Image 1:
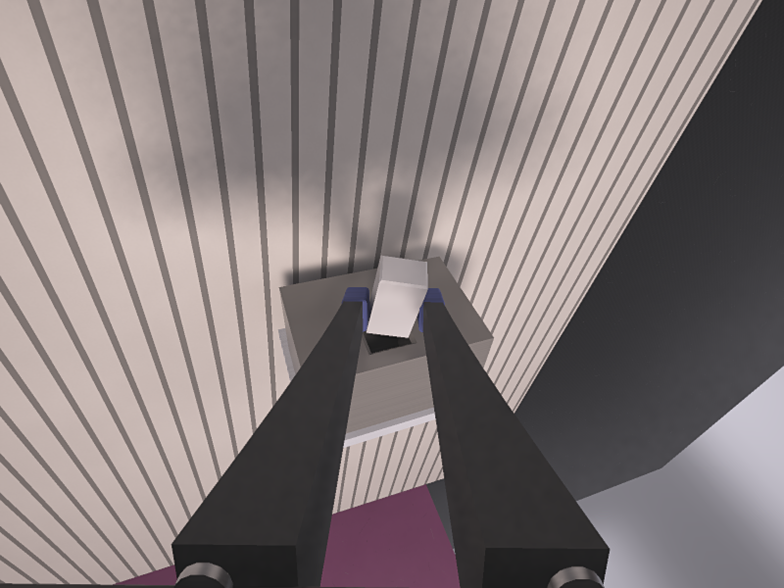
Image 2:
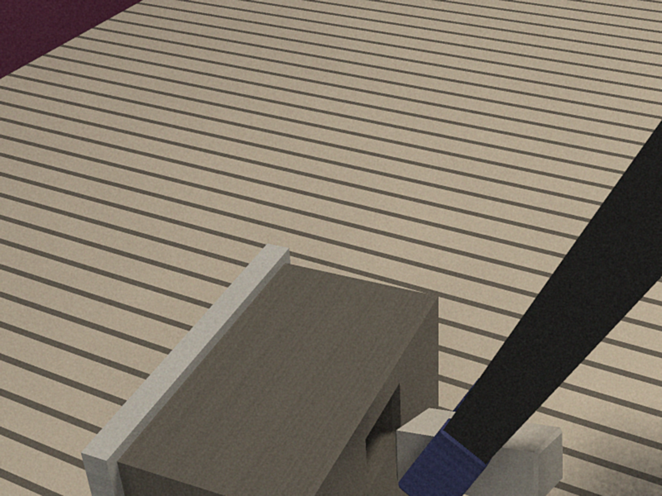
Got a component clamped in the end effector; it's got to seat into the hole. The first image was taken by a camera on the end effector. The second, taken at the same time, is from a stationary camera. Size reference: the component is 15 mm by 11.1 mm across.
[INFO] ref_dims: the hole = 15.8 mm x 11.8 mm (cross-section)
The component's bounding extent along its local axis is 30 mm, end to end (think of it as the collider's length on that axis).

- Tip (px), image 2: (411, 443)
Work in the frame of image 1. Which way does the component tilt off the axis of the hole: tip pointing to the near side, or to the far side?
Far side
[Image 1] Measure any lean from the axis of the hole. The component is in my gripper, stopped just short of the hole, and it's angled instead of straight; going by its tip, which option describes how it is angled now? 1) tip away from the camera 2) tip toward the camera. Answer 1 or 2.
1
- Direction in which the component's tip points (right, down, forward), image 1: [-0.18, 0.58, 0.79]
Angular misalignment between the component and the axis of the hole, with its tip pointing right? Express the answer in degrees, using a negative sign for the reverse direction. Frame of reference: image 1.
-7
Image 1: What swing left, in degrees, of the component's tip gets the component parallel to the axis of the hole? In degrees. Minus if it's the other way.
-7
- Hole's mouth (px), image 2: (384, 436)
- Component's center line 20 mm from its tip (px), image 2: (500, 458)
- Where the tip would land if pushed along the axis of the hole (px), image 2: (384, 436)
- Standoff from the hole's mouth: 6 mm
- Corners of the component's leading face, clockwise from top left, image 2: (395, 431), (424, 411), (426, 454), (396, 476)
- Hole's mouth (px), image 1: (386, 334)
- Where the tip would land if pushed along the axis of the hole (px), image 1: (386, 334)
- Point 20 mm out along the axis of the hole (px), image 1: (389, 296)
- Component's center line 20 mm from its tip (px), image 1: (398, 290)
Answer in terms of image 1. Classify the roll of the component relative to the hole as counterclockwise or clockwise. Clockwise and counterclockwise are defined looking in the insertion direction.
Clockwise
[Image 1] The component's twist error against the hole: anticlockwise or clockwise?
The twist error is clockwise.
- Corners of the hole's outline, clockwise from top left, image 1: (361, 327), (400, 318), (412, 340), (371, 351)
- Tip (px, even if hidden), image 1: (387, 323)
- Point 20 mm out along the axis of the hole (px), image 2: (474, 460)
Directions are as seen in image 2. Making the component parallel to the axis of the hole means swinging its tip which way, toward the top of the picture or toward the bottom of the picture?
Up
